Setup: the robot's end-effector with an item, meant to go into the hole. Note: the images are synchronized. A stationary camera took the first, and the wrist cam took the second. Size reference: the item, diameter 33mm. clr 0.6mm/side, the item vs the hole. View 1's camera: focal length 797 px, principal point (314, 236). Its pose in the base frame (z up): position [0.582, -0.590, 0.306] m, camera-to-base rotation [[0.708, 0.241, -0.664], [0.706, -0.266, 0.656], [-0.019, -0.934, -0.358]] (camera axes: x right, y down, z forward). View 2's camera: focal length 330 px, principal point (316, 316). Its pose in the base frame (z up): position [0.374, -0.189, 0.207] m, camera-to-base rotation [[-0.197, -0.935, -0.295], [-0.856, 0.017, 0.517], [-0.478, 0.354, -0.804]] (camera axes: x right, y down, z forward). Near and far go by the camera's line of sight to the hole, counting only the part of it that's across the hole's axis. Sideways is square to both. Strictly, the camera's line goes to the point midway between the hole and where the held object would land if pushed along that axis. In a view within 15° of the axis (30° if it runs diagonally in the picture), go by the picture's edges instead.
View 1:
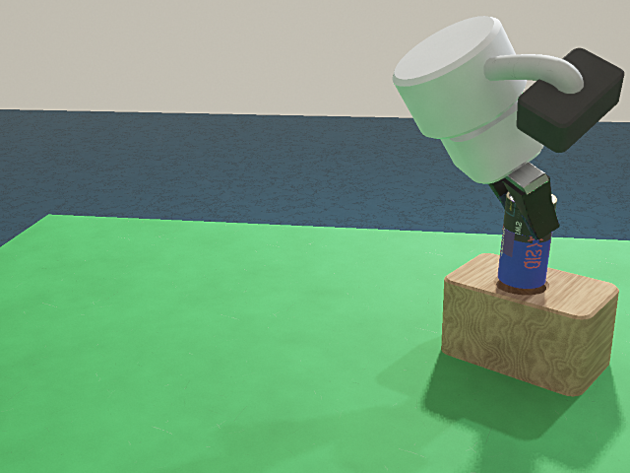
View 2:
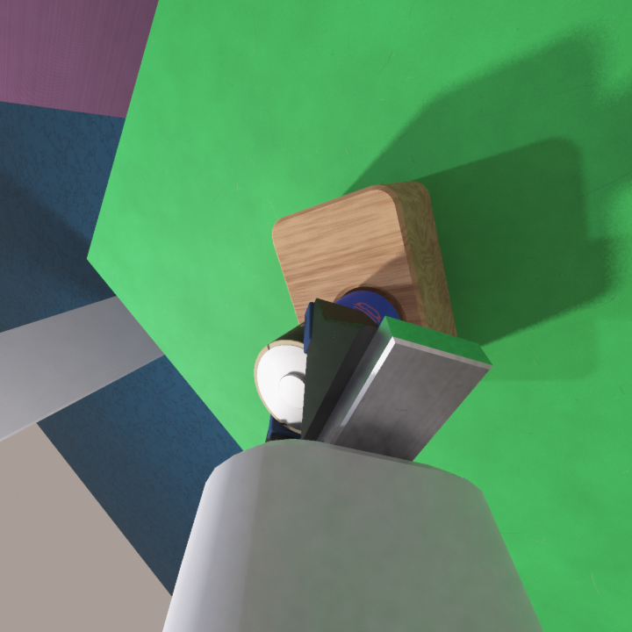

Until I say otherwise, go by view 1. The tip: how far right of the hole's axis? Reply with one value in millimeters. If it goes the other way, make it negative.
0

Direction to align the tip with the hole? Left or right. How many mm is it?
0 mm

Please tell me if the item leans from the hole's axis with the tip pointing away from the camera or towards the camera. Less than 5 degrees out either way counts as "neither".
neither

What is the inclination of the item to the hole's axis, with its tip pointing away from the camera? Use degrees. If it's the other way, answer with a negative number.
2

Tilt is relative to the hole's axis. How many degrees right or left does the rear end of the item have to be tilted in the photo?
2° left.

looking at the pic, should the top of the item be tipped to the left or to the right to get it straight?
left

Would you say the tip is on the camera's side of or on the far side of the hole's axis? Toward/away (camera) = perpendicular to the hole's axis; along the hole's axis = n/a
camera's side

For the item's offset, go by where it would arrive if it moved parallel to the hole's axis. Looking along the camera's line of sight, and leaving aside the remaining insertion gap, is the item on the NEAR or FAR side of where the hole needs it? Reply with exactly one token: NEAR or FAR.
NEAR
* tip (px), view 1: (521, 278)
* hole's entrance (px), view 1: (521, 283)
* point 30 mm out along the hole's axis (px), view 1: (524, 243)
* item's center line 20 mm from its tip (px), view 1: (524, 252)
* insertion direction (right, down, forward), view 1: [0.02, 0.93, 0.36]
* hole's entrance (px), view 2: (366, 322)
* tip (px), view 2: (365, 325)
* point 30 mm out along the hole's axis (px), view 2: (340, 350)
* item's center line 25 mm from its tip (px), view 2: (343, 345)
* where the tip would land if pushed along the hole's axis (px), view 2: (369, 321)
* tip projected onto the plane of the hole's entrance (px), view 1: (520, 284)

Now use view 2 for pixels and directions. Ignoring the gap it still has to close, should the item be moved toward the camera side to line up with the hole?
No

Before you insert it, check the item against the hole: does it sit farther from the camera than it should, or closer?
Closer
